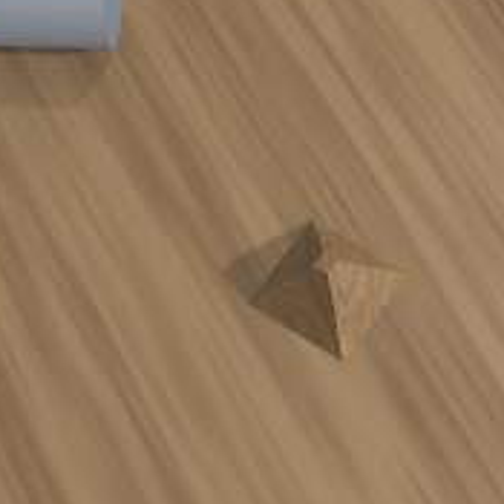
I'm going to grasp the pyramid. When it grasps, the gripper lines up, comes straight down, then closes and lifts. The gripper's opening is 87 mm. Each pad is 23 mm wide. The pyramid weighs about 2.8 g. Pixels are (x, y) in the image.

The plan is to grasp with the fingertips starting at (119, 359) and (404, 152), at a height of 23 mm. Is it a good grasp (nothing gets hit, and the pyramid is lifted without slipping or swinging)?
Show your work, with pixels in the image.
Way in: clear.
Between the pads: nothing. They close 9 mm short of it.
Answer: No.
